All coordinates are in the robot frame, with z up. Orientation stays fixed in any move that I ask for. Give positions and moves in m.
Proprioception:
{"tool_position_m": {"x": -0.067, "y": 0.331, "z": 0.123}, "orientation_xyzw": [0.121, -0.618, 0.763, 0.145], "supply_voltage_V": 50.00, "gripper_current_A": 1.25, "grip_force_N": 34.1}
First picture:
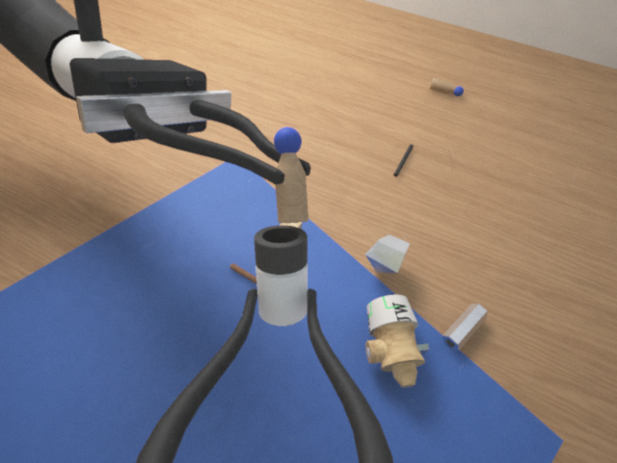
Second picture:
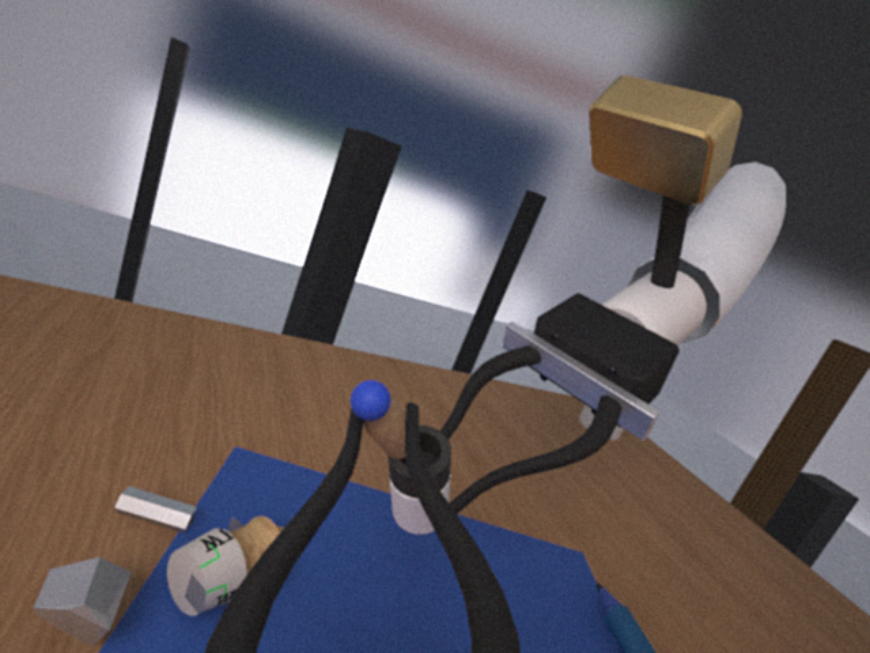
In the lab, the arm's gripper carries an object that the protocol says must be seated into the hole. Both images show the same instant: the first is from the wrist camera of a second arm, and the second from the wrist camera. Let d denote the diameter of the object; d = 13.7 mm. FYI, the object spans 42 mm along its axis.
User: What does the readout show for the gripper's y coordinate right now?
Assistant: 0.331 m
